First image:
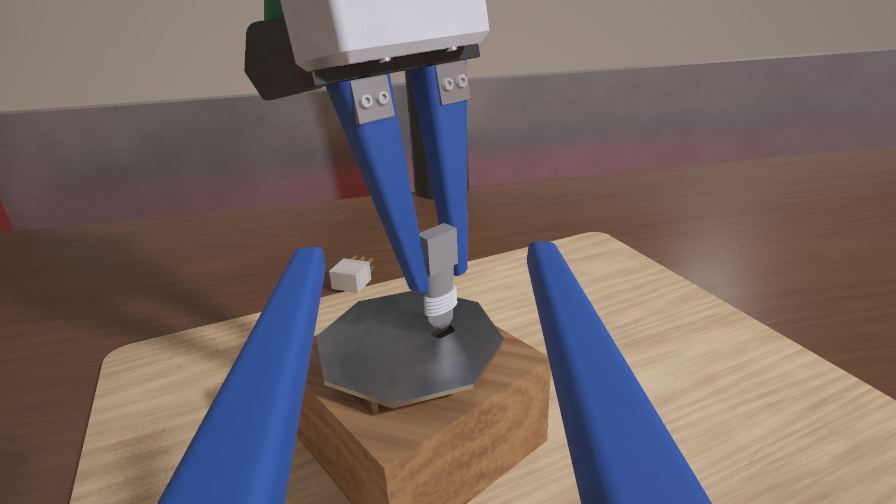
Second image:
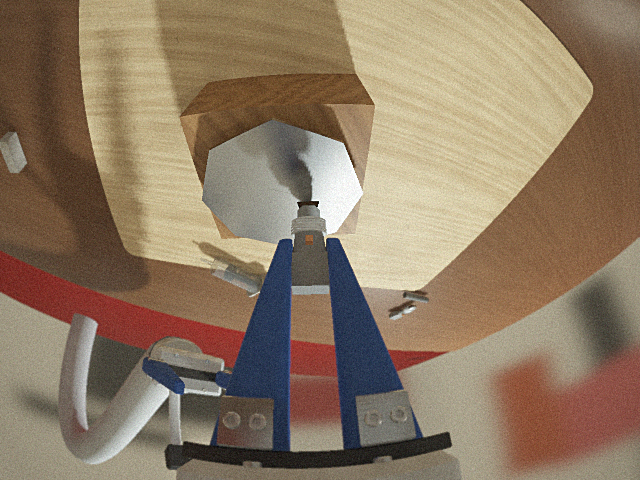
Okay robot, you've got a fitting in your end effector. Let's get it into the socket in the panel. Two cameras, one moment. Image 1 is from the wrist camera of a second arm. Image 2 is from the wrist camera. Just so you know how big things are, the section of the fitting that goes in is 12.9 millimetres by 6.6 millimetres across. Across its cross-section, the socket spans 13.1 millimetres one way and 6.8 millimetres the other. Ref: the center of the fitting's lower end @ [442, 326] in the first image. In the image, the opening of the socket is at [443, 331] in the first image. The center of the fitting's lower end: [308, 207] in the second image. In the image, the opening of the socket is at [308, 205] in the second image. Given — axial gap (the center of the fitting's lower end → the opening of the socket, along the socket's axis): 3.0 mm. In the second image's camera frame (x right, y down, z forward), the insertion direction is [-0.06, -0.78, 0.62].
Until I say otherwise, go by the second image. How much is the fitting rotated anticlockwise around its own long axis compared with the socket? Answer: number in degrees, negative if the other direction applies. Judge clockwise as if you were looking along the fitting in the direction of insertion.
0.0
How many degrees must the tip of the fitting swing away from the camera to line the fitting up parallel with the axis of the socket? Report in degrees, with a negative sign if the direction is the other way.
0.7
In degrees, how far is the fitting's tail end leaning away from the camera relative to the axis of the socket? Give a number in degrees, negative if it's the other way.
0.7
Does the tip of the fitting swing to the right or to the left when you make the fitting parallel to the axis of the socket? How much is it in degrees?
Left, 0.8 degrees
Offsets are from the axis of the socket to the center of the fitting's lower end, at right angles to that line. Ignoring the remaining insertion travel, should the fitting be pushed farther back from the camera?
Yes.
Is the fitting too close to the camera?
Yes.
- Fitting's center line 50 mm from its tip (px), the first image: [436, 238]
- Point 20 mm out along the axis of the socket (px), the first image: [441, 298]
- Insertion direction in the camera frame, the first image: [0.04, 0.90, 0.44]
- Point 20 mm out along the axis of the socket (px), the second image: [309, 230]
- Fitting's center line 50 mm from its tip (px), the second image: [310, 283]
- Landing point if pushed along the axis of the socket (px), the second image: [308, 204]
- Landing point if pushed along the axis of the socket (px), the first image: [442, 331]
